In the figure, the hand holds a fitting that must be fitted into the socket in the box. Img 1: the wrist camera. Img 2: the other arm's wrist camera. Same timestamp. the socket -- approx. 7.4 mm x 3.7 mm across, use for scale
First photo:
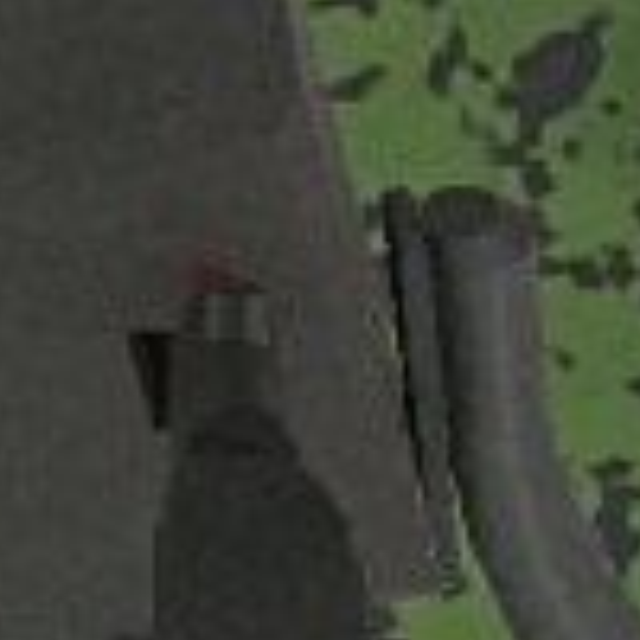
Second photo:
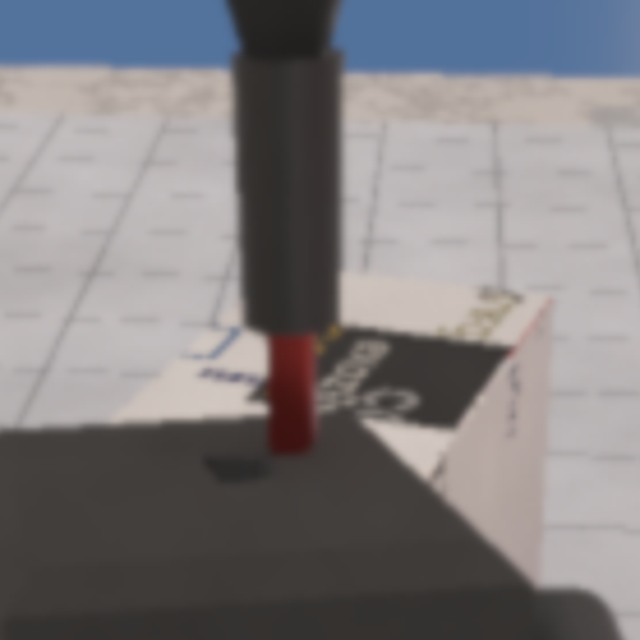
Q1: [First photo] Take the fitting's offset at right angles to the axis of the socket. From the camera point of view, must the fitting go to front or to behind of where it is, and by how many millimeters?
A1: To behind, 4.6 mm

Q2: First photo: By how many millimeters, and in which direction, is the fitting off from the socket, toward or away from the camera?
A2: 4.6 mm toward the camera

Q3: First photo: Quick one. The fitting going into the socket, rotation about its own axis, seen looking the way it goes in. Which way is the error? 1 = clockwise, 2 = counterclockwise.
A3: 1

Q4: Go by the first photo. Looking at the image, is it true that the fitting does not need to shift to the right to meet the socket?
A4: Yes

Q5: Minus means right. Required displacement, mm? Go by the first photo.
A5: 3.5 mm

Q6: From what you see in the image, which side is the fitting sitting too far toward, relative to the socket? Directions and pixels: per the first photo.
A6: The right
